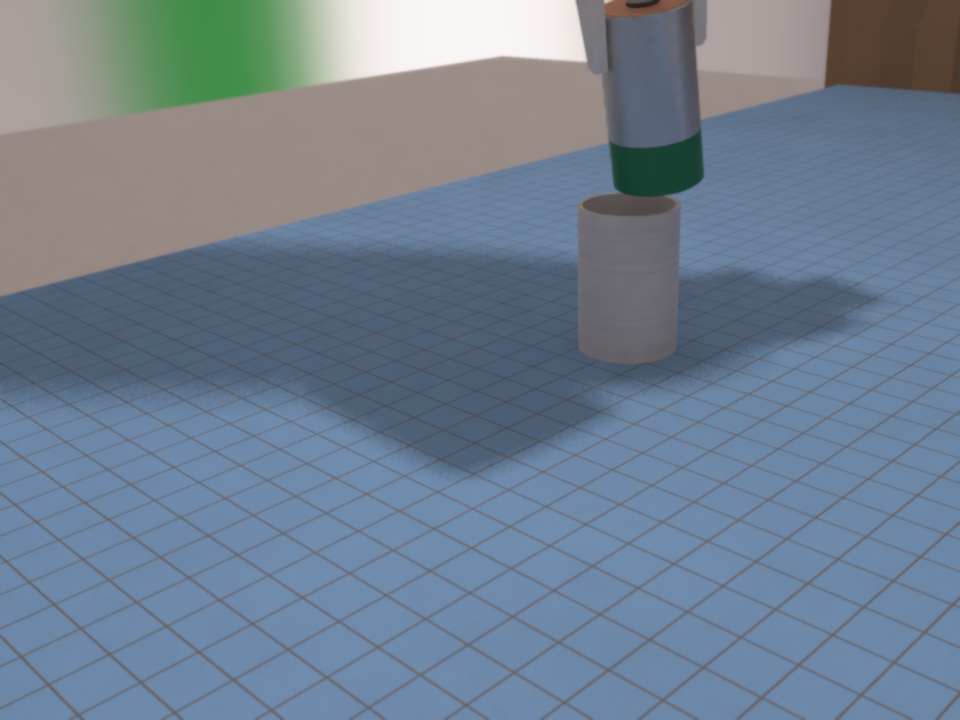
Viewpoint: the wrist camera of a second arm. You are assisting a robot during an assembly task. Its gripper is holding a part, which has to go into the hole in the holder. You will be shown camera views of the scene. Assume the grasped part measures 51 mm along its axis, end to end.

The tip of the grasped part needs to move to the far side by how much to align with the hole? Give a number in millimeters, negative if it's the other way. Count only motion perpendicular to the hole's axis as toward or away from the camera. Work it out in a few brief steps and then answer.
Lower end at (658, 180), hole at (628, 204)
Gap along the axis ≈ 10.1 mm
Pushed straight in, it lands at (657, 214)
Its miss has a component of 10.4 px to the near side
Scale that way ≈ 0.84 px/mm
Offset = 10.4 / 0.84 = 12.4 mm
Answer: 12.4

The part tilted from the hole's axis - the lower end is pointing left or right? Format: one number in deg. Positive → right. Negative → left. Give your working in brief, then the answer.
Lower end at (658, 180)
30 mm back along its center line: (649, 77)
If it were straight, that would be at (660, 73)
The difference has a component of 11.5 px left
At about 3.66 px/mm, that's 11.5 / 3.66 = 3.1 mm
Its upper end leans asin(3.1 / 30) = 6° that way, so its lower end points right
Answer: 6

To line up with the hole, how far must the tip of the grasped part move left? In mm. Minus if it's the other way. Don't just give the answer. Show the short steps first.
Lower end at (658, 180), hole at (628, 204)
Gap along the axis ≈ 10.1 mm
Pushed straight in, it lands at (657, 214)
Its miss has a component of 29.0 px right
Scale that way ≈ 3.4 px/mm
Offset = 29.0 / 3.4 = 8.5 mm
Answer: 8.5

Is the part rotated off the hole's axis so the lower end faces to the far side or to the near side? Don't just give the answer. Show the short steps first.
Lower end at (658, 180)
30 mm back along its center line: (649, 77)
If it were straight, that would be at (660, 73)
The difference has a component of 2.2 px to the near side
At about 0.5 px/mm, that's 2.2 / 0.5 = 4.4 mm
Its upper end leans asin(4.4 / 30) = 8° that way, so its lower end points to the far side
Answer: far side

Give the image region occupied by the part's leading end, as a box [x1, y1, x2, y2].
[613, 163, 704, 197]

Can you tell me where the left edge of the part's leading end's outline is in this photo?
(613, 184)

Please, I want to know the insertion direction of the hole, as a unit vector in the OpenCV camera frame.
[0.04, 0.93, 0.37]

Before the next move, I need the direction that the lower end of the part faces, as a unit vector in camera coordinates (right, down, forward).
[0.16, 0.86, 0.49]

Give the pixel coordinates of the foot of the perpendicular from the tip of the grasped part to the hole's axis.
(629, 171)
